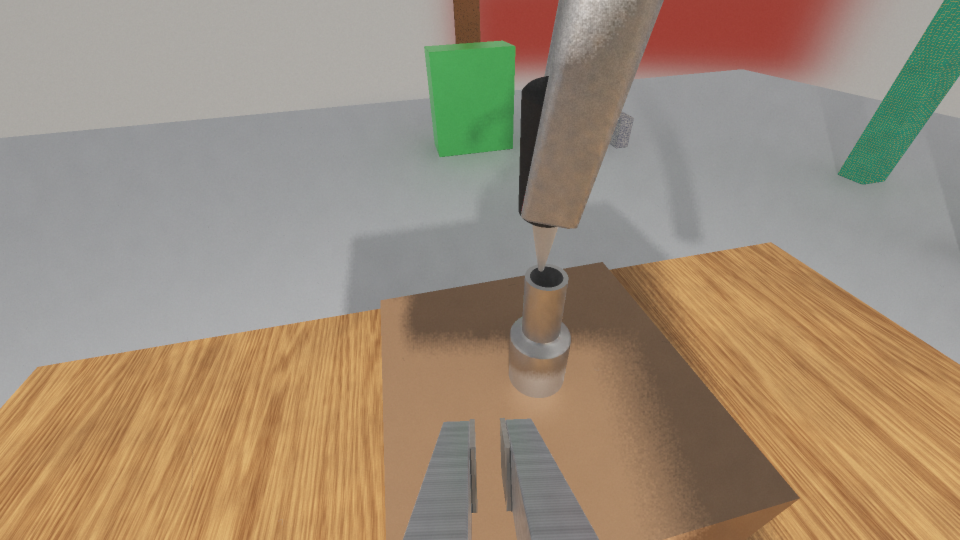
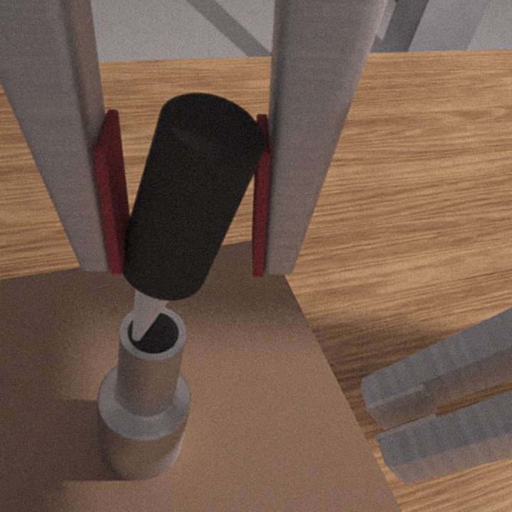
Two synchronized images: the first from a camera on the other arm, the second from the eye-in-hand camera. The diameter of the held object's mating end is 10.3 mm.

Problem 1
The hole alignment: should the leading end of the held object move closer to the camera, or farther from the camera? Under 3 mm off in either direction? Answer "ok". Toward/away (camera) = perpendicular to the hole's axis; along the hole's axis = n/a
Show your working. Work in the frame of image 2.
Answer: Image 2: bottom at (136, 337), hole at (153, 332)
Image 1: bottom at (540, 269), hole at (546, 276)
Let g be the gap along the axis, d the offset away from image 2's camera, and s the offset to the right in image 2
s ≈ -3.7 mm
In image 2 it looks -1.5 mm out along the axis: 0.56 g + 0.83 d + 0.02 s = -1.5
In image 1 it looks 2.5 mm out along the axis: 0.78 g + 0.05 d - 0.62 s = 2.5
Solving: g = 0.4 mm, d = -2.0 mm
Answer: ok
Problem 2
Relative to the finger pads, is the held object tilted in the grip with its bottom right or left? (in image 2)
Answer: left
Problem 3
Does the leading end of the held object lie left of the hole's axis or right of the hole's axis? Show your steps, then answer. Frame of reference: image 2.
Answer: Bottom at (136, 337), hole at (153, 332)
Gap along the axis ≈ 0.3 mm
Pushed straight in, it lands at (136, 337)
Its miss has a component of 16.1 px left
Scale that way ≈ 4.31 px/mm
Offset = 16.1 / 4.31 = 3.7 mm
Answer: left
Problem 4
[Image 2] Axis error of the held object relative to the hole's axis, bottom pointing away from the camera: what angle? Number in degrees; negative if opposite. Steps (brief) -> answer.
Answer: If it were straight, the held object would be seen about 34° from end-on
It's seen about 34° from end-on
Its back end leans 34 - 34 = 0°
Answer: 0
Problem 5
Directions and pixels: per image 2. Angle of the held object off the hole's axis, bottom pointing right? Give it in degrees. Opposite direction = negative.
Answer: -8
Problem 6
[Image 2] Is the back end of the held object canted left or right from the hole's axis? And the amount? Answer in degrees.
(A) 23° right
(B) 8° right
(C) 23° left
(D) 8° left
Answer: B
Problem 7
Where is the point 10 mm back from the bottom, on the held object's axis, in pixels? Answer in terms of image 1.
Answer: (542, 249)
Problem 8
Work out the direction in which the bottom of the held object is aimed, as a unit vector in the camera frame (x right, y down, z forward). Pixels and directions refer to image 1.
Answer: [0.06, 0.68, 0.73]
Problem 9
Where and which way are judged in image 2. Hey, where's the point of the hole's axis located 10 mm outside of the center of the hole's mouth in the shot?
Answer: (156, 307)
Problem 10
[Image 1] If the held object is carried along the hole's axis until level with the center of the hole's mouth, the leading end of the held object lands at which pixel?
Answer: (540, 270)
